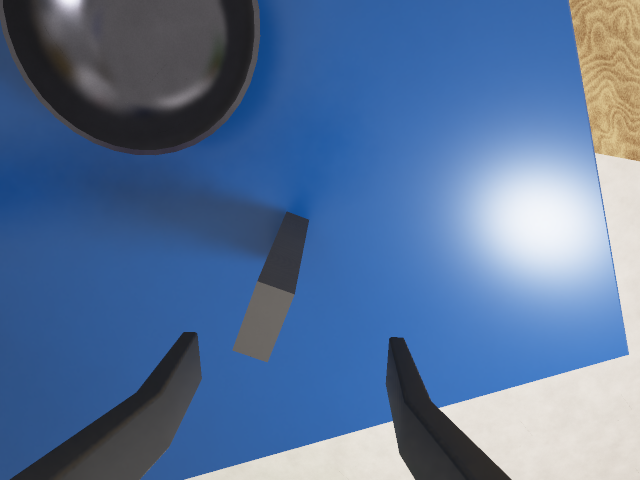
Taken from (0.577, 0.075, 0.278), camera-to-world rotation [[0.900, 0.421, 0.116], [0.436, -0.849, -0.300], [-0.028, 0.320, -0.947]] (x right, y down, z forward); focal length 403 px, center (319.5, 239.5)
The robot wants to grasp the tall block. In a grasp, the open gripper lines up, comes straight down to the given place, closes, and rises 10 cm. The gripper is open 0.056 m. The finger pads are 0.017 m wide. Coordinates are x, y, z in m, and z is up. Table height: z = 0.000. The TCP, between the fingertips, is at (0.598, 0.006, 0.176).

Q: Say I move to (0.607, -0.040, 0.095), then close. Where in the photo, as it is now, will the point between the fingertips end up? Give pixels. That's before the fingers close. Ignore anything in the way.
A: (286, 339)

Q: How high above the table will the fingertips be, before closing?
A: 0.095 m

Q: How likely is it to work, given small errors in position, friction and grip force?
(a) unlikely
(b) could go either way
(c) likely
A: b

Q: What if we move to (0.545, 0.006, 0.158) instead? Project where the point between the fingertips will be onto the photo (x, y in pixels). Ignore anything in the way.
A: (148, 263)

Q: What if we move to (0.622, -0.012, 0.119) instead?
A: (336, 333)

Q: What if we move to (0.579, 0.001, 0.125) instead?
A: (255, 276)

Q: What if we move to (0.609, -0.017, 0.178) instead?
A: (294, 432)

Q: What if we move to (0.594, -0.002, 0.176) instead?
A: (269, 372)

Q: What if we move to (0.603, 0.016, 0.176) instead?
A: (323, 337)

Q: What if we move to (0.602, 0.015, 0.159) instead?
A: (318, 312)

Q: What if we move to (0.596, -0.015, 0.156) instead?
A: (268, 367)
